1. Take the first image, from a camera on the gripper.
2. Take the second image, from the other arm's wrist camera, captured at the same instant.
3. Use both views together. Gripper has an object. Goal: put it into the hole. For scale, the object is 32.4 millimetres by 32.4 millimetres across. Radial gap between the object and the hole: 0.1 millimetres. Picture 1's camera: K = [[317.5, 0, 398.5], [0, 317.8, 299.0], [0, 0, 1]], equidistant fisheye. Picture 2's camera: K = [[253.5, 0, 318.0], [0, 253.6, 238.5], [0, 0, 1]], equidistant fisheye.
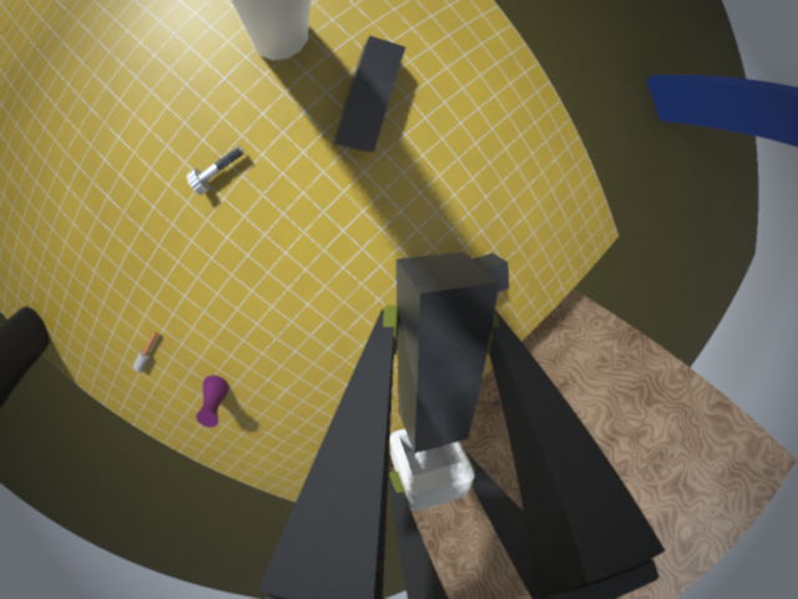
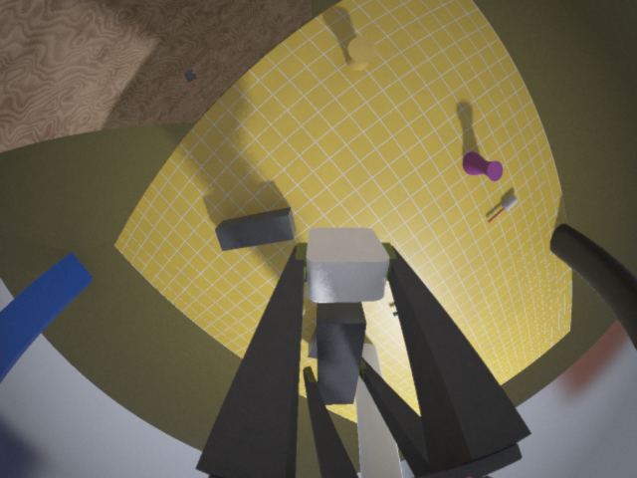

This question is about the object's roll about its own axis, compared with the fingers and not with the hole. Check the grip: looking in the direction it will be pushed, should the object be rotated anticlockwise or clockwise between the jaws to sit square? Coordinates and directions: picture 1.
It should be rotated clockwise between the jaws.

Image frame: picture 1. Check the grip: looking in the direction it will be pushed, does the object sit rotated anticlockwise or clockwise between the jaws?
It sits rotated anticlockwise between the jaws.

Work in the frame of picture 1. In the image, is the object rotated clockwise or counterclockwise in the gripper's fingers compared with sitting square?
counterclockwise
